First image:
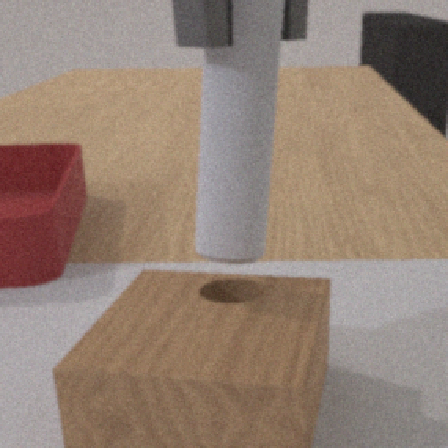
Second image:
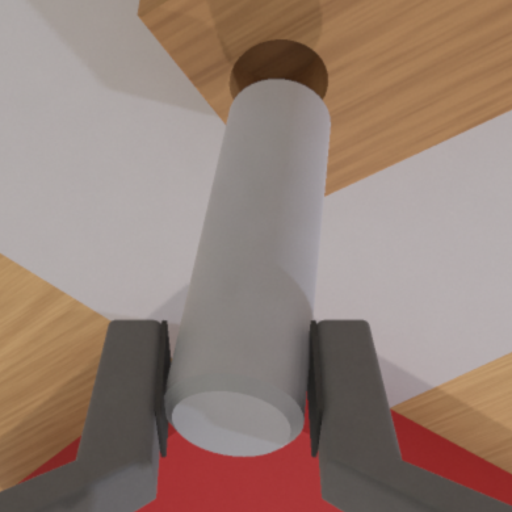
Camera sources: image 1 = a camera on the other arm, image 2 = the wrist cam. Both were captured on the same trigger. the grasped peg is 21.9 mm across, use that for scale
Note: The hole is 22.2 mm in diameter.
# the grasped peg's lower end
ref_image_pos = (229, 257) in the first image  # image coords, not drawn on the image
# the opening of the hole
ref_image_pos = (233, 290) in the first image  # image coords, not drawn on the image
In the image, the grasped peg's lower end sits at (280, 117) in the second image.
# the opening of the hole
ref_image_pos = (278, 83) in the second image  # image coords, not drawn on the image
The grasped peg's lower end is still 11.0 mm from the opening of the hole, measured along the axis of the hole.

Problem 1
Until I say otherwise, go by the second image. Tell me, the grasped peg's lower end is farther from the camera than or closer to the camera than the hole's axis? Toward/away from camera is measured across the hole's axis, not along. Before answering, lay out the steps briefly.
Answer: The second image: tip at (280, 117), hole at (278, 83)
The first image: tip at (229, 257), hole at (233, 290)
Let g be the gap along the axis, d the offset away from the second image's camera, and s the offset to the right in the second image
s ≈ -0.2 mm
In the second image it looks 7.1 mm out along the axis: 0.56 g + 0.83 d = 7.1
In the first image it looks 10.6 mm out along the axis: 0.93 g + 0.23 d - 0.28 s = 10.6
Solving: g = 11.1 mm, d = 1.1 mm
Final answer: farther
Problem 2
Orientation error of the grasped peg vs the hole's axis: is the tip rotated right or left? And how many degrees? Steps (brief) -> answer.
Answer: Tip at (280, 117)
50 mm back along its center line: (252, 291)
If it were straight, that would be at (289, 290)
The difference has a component of 37.6 px left
At about 5.75 px/mm, that's 37.6 / 5.75 = 6.5 mm
Its rear end leans asin(6.5 / 50) = 7° that way, so its tip points right
Final answer: 7° right
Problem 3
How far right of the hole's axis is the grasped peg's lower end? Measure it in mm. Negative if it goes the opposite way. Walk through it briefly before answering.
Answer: Tip at (280, 117), hole at (278, 83)
Gap along the axis ≈ 11.0 mm
Pushed straight in, it lands at (278, 88)
Its miss has a component of 0.8 px left
Scale that way ≈ 4.47 px/mm
Offset = 0.8 / 4.47 = 0.2 mm
Final answer: -0.2
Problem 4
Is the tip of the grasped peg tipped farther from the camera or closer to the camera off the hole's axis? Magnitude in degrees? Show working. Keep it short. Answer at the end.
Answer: If it were straight, the grasped peg would be seen about 36° from end-on
It's seen about 37° from end-on
Its rear end leans 37 - 36 = 1° farther from the camera, so its tip points closer to the camera
Final answer: 1° closer
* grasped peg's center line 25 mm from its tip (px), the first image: (234, 175)
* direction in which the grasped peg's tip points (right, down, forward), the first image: [-0.07, 0.93, 0.37]
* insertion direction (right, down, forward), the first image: [0.01, 0.89, 0.46]
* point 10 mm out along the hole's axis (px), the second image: (280, 110)
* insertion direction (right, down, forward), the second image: [0.00, -0.74, 0.67]
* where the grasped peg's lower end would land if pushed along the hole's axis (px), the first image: (230, 289)
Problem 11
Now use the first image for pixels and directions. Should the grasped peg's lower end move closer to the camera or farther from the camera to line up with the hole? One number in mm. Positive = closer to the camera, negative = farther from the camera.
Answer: 0.9
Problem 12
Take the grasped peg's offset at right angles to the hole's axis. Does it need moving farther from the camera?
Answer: No.
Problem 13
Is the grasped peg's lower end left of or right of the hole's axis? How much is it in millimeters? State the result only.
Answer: 0.8 mm left
